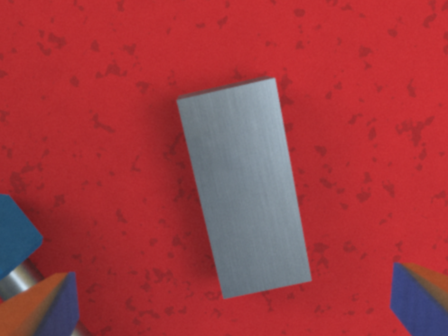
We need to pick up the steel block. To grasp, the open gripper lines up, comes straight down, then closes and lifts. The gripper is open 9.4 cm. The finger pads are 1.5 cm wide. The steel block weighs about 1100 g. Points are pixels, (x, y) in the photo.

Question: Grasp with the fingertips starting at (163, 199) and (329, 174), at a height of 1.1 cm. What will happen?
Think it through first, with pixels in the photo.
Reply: Way in: clear.
The fingers overlap it by 1.5 cm from their tips.
Width at the pads: 5.0 cm
Once gripped, the pads press on it head-on.
Weight: about 1100 g
Center of mass: (244, 188), 0.0 cm horizontally from the middle of where it's gripped
The pads can hold that.
Answer: It's held firmly, and lifts cleanly.
